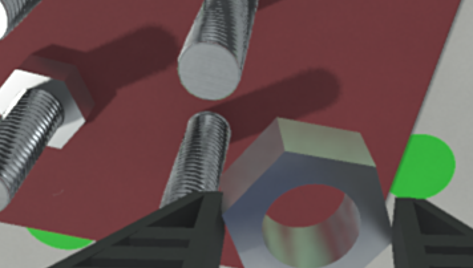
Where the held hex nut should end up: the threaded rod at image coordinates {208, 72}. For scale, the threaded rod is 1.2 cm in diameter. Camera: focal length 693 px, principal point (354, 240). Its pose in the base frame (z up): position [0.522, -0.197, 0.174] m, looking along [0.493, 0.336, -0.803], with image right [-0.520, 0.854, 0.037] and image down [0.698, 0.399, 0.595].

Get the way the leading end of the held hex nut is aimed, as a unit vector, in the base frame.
[0.13, -0.10, -0.99]
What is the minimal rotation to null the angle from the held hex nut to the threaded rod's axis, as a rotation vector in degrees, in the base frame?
[6, 7, 0]
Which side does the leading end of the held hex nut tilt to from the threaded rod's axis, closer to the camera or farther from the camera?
Farther
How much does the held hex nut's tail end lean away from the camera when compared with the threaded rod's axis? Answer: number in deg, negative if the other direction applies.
-6
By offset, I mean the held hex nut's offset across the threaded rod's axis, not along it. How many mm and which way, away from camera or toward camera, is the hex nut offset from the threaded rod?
6.1 mm toward the camera.
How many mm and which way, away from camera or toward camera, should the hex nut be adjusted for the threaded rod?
6.1 mm away from the camera.
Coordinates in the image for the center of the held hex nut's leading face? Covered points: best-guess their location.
(301, 189)
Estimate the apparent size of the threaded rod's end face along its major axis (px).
64 px
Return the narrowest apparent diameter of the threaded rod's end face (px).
56 px
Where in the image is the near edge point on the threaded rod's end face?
(212, 43)
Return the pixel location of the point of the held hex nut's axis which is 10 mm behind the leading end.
(311, 227)
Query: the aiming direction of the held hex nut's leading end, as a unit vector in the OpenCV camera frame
[-0.19, -0.54, 0.82]
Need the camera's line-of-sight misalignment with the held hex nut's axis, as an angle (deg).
29 degrees
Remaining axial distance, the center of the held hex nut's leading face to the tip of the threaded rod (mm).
43.7 mm
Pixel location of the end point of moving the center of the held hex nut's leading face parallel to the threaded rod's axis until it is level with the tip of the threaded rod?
(307, 63)
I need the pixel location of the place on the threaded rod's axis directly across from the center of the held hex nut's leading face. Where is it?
(166, 201)
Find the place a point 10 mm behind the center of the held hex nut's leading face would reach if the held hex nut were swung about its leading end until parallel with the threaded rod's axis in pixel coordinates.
(299, 232)
